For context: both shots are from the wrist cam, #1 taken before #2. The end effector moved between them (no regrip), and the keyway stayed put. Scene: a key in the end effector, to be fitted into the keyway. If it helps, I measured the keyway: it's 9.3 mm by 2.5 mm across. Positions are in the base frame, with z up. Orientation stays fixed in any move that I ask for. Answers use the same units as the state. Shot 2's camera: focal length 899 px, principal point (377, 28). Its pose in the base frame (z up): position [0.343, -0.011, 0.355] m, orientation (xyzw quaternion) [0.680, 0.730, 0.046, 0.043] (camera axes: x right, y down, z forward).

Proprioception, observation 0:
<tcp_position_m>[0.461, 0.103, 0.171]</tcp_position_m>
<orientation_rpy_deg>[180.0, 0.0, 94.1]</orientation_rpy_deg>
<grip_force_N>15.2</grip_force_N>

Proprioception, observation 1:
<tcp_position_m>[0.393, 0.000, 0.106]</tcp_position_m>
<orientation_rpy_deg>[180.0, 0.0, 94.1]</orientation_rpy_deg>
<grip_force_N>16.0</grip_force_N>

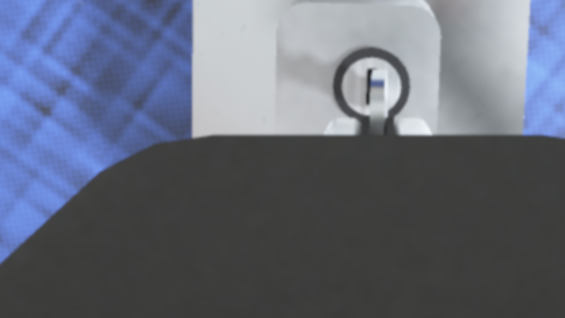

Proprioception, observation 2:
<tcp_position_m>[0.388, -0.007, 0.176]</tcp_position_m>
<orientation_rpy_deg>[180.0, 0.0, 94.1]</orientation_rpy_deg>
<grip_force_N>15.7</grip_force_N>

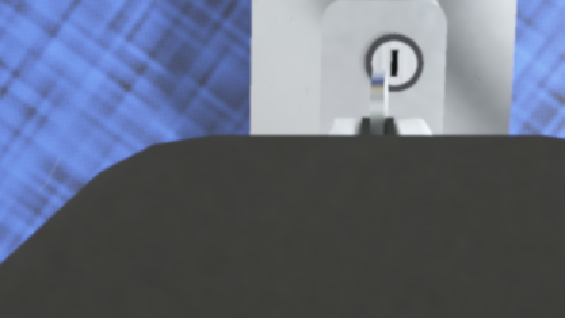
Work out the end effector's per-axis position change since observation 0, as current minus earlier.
[-0.073, -0.110, 0.005]

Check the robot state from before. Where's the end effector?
[0.388, -0.007, 0.176]

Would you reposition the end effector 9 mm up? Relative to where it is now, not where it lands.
[0.000, 0.000, 0.009]
